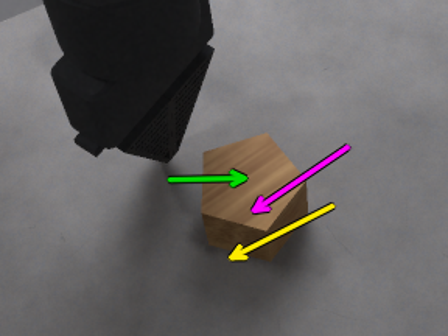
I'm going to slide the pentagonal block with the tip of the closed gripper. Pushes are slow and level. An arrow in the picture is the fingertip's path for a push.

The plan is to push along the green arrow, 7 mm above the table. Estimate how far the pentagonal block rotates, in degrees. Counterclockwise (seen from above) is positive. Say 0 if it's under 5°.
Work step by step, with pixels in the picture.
The push goes from [169, 179] to [244, 178].
In the picture, it goes mostly right.
The center of mass is at [251, 198]. Projected to the push's height, it's at [252, 208].
The push's line passes above the center of mass.
Pushing right, above the center of mass, turns it clockwise.
Answer: -37
